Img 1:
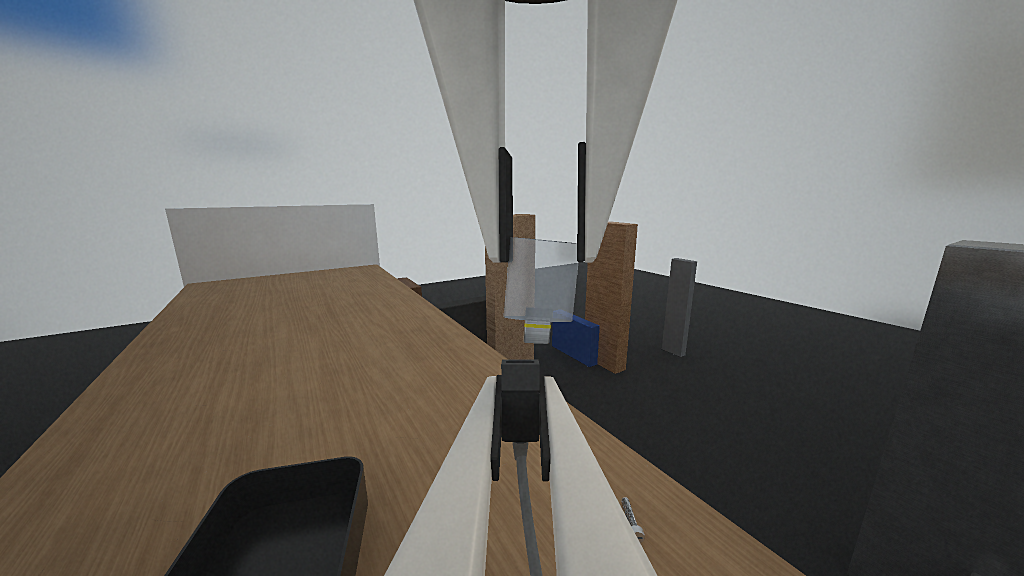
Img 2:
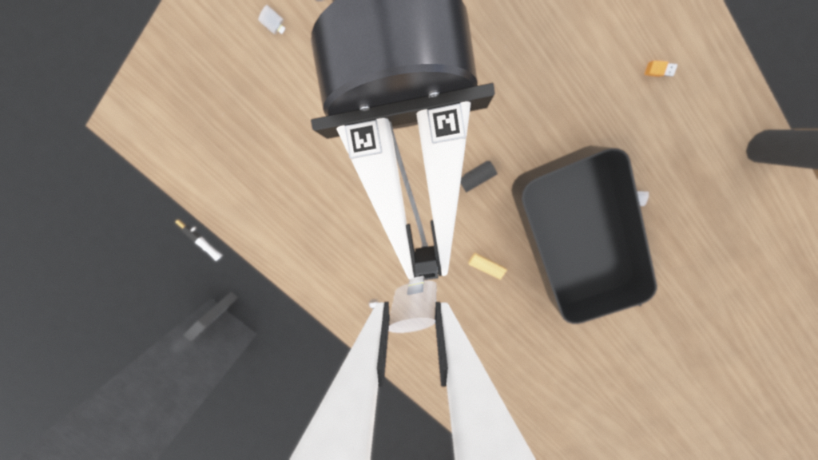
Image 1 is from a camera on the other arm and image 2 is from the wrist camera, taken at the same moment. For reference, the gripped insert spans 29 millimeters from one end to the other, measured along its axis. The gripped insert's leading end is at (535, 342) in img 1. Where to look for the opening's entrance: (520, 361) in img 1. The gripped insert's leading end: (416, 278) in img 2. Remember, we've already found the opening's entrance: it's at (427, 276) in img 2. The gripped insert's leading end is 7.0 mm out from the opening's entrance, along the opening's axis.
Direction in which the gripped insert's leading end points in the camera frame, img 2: [0.10, -0.49, 0.87]
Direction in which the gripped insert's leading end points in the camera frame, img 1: [-0.09, 0.99, 0.10]

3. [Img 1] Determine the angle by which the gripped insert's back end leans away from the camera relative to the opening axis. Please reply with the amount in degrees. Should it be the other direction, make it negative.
-1.0

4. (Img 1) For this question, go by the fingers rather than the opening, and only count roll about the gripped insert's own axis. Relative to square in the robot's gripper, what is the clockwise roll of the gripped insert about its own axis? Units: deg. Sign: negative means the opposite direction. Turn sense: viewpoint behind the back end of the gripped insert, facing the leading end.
-19.9
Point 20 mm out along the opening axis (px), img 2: (429, 304)

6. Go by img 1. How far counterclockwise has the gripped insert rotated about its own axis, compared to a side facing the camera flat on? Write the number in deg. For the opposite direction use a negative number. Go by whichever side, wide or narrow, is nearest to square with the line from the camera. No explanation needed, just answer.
13.7

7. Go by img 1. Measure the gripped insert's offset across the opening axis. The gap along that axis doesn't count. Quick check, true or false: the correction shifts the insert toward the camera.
False

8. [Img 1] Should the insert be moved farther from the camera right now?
Yes
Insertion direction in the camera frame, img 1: [0.00, 1.00, 0.08]
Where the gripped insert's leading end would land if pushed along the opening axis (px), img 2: (416, 269)

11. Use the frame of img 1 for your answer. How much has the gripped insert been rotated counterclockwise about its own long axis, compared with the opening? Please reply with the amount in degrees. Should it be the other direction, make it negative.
9.9
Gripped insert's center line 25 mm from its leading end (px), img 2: (411, 317)
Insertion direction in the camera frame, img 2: [0.01, -0.49, 0.87]

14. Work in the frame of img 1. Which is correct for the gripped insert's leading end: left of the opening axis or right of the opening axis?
Right

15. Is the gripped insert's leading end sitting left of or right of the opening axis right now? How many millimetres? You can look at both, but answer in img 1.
Right, 4.6 mm
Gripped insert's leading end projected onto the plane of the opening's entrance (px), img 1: (535, 366)
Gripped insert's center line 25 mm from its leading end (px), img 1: (544, 254)
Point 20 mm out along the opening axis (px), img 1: (520, 295)

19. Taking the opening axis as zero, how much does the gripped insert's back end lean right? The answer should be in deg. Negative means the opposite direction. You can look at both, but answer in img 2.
-5.5
